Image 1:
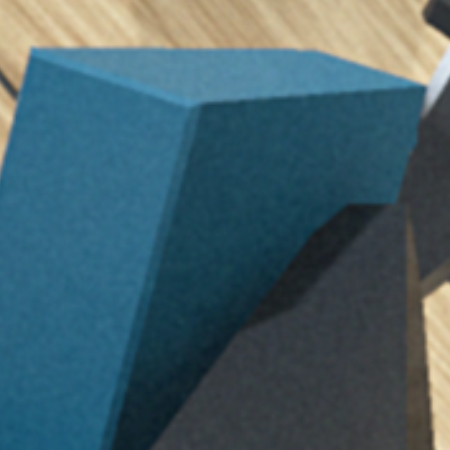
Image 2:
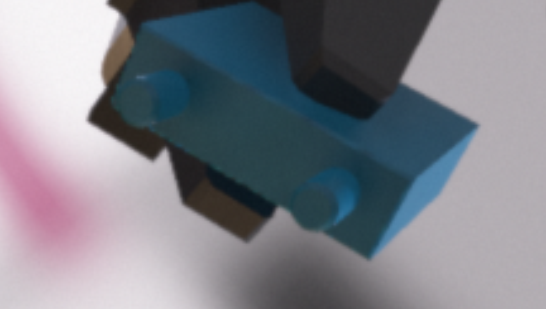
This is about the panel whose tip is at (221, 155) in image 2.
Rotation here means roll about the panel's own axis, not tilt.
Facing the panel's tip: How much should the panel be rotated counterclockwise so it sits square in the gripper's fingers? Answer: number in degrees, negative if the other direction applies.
-17.2
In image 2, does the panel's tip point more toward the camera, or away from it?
Toward
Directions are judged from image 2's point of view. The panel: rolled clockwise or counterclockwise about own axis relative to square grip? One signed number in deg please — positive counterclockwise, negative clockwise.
+17.2
